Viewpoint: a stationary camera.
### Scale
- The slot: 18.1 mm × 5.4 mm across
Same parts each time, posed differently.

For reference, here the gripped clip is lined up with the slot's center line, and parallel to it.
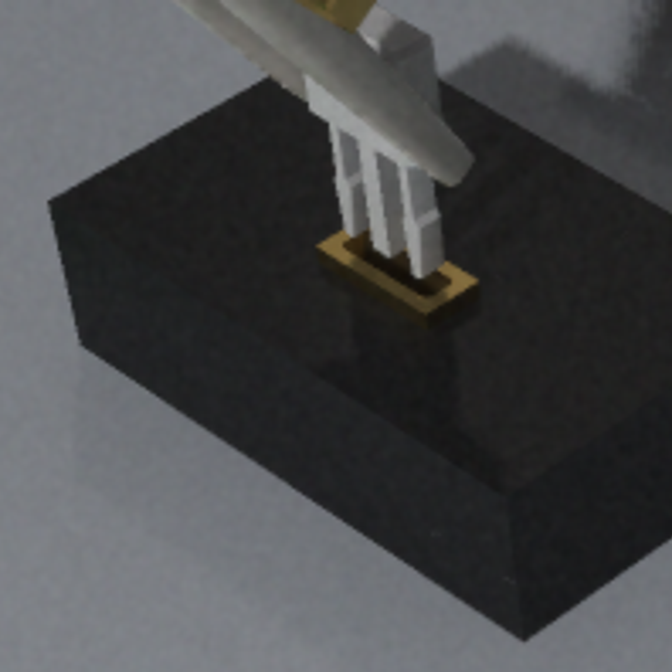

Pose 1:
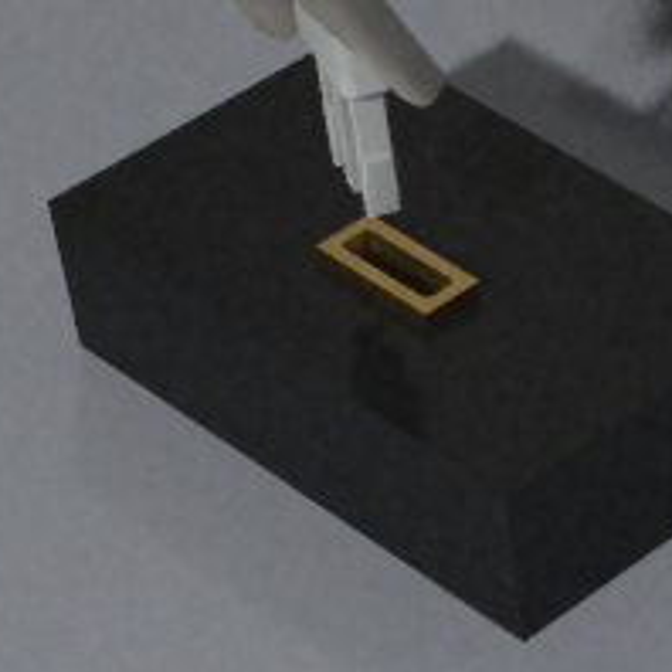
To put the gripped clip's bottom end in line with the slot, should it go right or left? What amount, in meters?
Right, 0.003 m
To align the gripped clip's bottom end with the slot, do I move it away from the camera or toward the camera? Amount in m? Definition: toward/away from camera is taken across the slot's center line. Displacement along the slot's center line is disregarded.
Toward, 0.001 m
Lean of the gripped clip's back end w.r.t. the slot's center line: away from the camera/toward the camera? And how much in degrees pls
Away, 3 degrees
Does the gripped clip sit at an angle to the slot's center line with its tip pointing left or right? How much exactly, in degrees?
Right, 1 degree
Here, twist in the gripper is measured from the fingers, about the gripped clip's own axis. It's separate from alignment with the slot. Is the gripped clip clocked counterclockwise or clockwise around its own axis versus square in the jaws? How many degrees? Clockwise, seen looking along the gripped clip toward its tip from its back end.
Clockwise, 25 degrees
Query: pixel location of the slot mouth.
[397, 263]

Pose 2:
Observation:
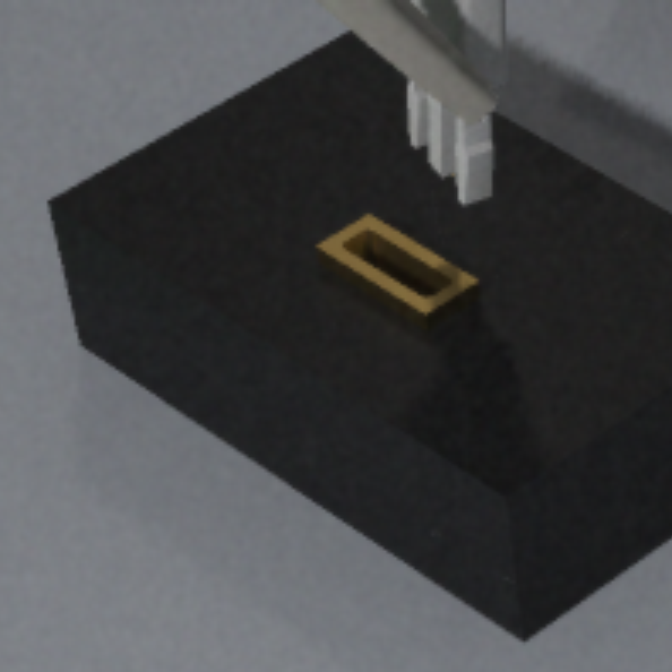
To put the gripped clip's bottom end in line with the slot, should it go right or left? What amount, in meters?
Left, 0.009 m
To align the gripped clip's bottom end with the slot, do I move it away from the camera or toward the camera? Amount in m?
Toward, 0.005 m
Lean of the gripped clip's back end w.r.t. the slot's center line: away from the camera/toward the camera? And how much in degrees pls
Toward, 3 degrees
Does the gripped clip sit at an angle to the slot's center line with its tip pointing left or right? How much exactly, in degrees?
Left, 5 degrees
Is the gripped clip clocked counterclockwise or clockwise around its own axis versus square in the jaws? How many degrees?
Counterclockwise, 14 degrees
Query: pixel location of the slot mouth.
[397, 263]

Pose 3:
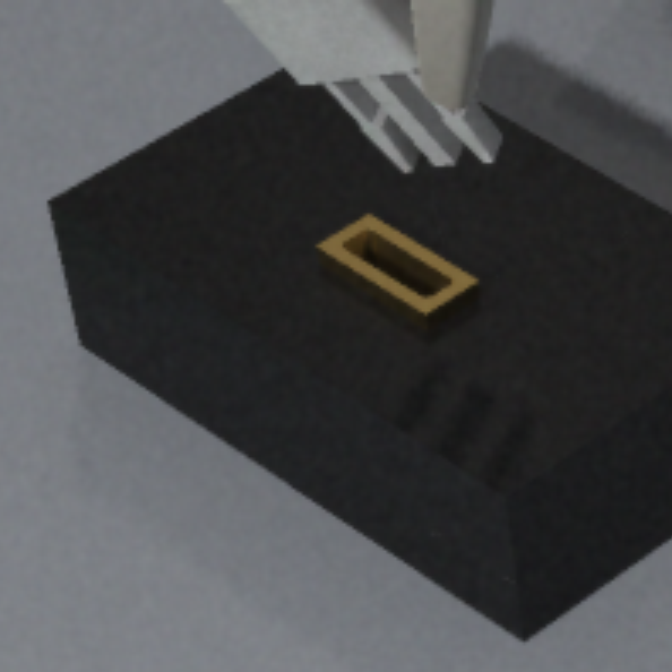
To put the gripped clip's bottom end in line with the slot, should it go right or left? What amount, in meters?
Left, 0.010 m
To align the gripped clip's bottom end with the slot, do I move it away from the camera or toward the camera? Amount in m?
Away, 0.002 m
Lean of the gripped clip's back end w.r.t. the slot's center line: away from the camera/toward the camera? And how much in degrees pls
Toward, 5 degrees
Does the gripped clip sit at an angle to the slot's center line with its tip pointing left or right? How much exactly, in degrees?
Right, 28 degrees
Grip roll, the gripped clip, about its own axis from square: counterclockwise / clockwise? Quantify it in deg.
Counterclockwise, 16 degrees
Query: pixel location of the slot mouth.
[397, 263]

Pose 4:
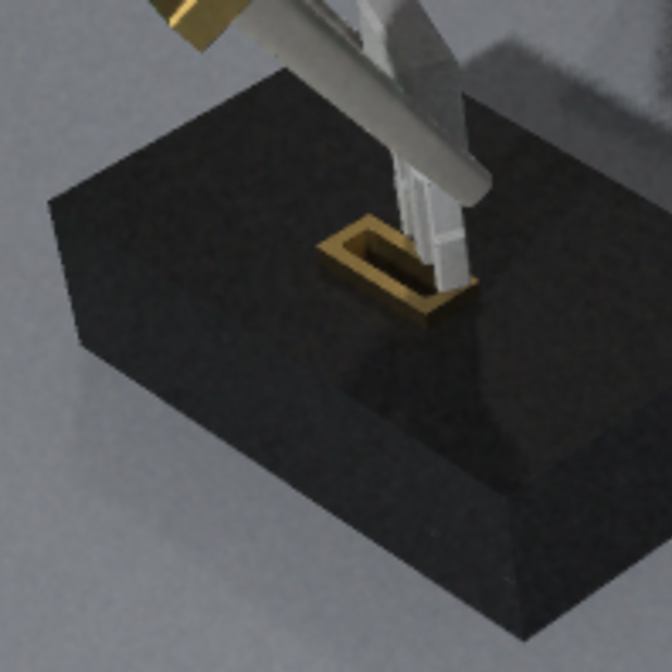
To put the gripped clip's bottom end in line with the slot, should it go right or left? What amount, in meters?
Left, 0.006 m
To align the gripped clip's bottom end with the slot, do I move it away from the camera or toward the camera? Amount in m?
0.000 m
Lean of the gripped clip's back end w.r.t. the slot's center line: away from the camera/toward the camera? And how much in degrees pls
0 degrees
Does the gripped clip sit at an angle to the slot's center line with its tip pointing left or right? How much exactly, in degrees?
0 degrees
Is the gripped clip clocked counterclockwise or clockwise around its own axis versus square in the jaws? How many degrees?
Clockwise, 7 degrees
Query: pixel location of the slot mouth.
[397, 263]

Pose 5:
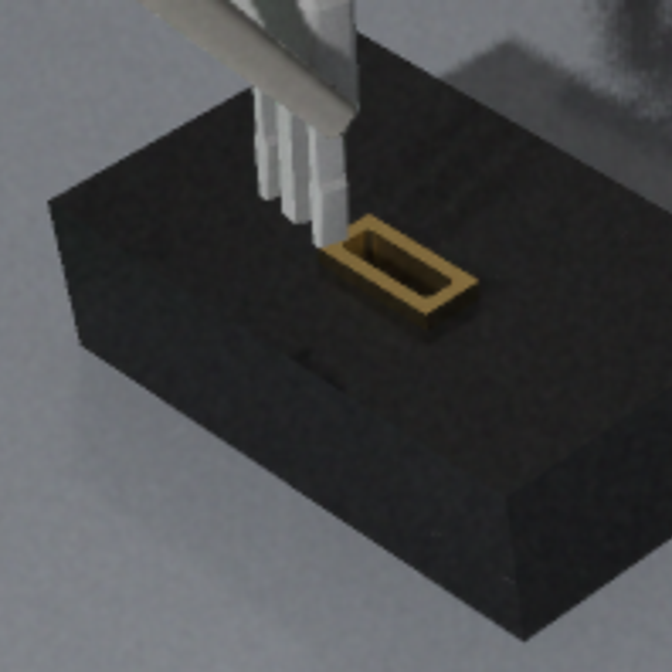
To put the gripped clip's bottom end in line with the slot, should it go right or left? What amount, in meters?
Right, 0.011 m
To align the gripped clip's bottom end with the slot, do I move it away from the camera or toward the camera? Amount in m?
Away, 0.003 m
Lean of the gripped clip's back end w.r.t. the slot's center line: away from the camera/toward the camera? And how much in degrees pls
Away, 4 degrees
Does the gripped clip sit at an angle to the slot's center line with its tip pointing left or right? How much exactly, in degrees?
Left, 5 degrees
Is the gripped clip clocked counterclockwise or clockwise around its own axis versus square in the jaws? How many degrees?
Counterclockwise, 11 degrees
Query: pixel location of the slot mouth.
[397, 263]

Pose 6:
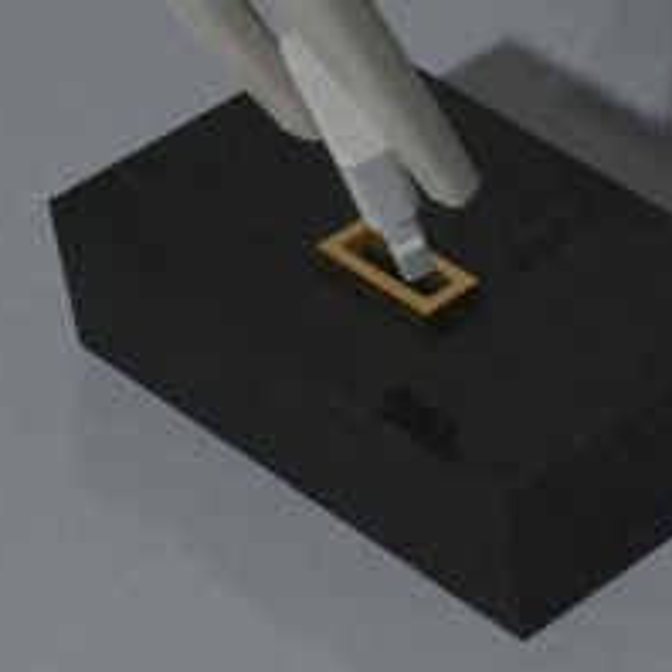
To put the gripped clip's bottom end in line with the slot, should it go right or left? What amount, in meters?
Left, 0.001 m
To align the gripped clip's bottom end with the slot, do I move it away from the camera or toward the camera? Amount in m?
Away, 0.010 m
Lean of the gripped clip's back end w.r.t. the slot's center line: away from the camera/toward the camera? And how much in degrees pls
Toward, 24 degrees
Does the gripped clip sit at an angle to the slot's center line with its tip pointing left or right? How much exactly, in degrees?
Right, 8 degrees
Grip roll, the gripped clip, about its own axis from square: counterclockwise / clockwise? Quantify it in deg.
Clockwise, 28 degrees
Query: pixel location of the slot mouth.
[397, 263]

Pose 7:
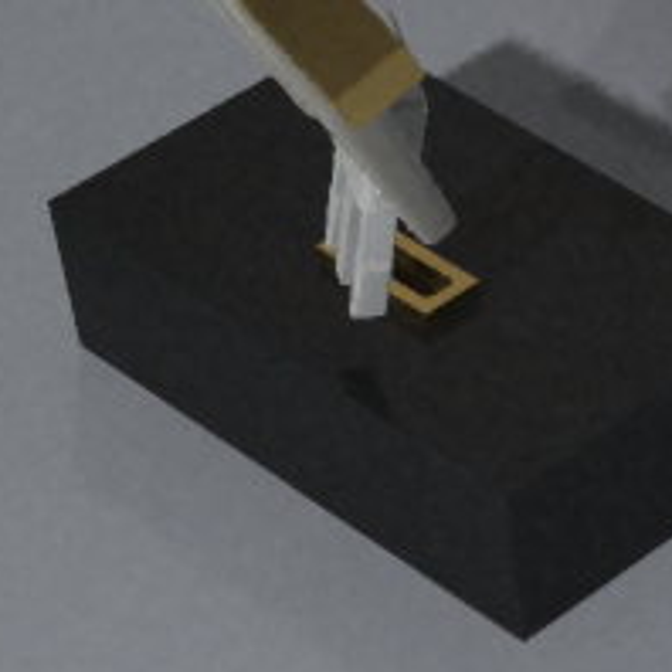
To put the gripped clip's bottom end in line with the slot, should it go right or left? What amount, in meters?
Right, 0.006 m
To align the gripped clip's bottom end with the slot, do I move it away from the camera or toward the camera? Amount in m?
Away, 0.012 m
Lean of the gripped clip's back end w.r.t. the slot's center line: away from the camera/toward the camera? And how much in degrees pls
Toward, 4 degrees
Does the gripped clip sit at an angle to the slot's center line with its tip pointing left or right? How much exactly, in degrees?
Left, 12 degrees
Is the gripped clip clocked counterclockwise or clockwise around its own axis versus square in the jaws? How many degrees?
Clockwise, 18 degrees
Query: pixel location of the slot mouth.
[397, 263]
